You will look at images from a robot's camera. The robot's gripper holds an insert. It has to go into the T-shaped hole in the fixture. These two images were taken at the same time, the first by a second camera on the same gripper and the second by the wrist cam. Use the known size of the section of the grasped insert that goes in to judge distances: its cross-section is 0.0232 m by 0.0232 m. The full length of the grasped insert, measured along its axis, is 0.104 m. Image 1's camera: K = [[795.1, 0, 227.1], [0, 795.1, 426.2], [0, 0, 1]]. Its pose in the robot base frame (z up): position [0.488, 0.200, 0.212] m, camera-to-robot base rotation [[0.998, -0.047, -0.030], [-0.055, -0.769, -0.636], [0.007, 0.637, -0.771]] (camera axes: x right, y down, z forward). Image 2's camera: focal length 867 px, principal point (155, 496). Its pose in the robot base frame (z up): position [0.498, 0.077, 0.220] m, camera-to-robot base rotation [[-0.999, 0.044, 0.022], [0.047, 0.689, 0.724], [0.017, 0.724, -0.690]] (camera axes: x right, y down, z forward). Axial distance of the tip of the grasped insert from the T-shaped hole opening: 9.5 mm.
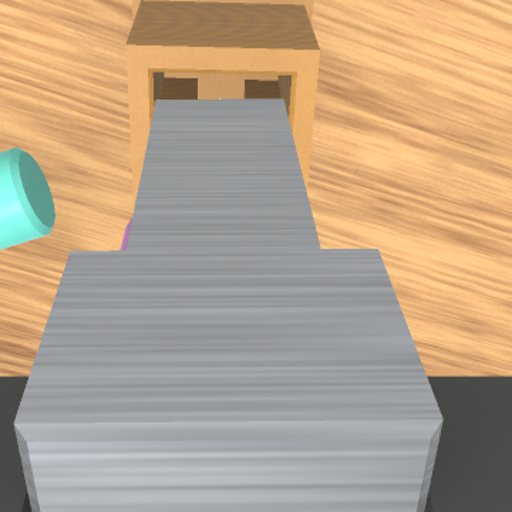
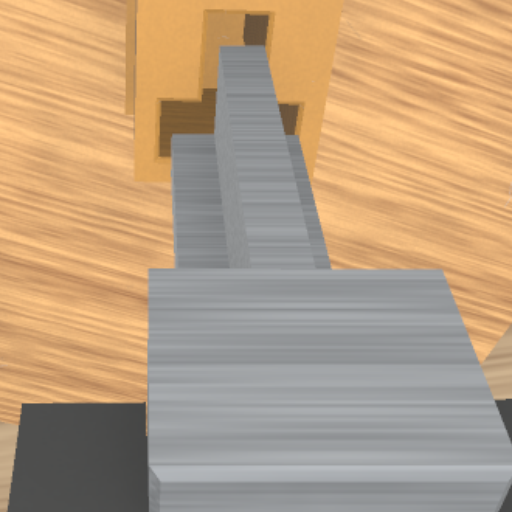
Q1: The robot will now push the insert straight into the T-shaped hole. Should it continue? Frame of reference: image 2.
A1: Yes. It's lined up and straight, so slide it straight in.
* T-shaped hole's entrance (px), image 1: (221, 144)
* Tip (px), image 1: (220, 162)
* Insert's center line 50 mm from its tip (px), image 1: (222, 285)
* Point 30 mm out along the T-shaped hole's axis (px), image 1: (221, 208)
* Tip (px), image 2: (236, 113)
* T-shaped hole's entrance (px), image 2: (231, 92)
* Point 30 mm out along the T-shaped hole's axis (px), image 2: (245, 166)
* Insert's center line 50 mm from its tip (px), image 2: (261, 274)
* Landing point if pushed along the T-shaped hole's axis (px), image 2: (232, 92)
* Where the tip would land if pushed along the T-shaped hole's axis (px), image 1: (220, 144)
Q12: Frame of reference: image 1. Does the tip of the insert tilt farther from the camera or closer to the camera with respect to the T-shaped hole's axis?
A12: Farther
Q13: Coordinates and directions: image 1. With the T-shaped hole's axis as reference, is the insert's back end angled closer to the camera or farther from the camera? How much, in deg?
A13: Closer, 2°
